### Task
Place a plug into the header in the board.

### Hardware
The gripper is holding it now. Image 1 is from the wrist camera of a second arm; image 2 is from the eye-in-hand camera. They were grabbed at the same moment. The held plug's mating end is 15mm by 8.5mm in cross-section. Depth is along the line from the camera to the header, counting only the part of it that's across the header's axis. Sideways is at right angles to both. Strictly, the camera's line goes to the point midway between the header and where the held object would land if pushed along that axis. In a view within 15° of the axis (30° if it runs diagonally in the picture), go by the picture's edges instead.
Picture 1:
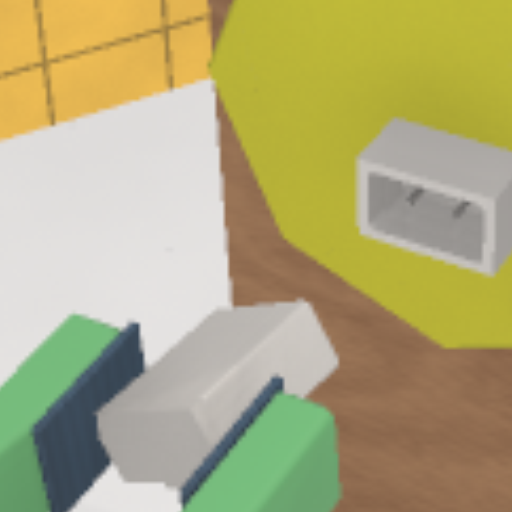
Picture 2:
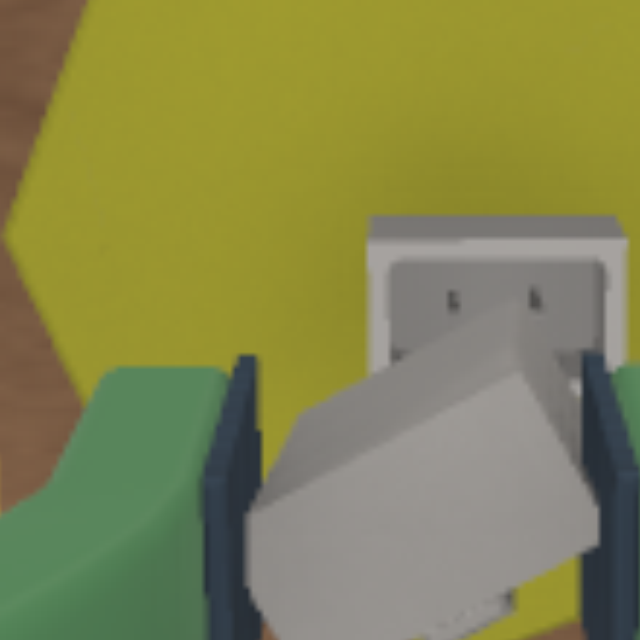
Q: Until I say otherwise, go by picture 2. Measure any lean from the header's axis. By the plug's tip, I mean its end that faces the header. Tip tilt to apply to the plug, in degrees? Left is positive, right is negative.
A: +4.3°
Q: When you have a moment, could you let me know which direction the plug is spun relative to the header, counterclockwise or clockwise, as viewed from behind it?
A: Counterclockwise
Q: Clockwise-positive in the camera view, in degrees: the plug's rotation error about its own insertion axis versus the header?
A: -29.3°
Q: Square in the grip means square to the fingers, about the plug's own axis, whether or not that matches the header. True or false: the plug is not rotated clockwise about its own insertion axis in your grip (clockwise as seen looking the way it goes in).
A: True
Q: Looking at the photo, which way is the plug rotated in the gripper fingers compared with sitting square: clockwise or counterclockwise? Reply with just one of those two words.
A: counterclockwise
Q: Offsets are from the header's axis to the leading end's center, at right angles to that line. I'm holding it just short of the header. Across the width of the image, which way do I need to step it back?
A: To the right.
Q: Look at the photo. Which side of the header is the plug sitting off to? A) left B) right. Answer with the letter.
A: A
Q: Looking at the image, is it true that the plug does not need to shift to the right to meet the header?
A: No
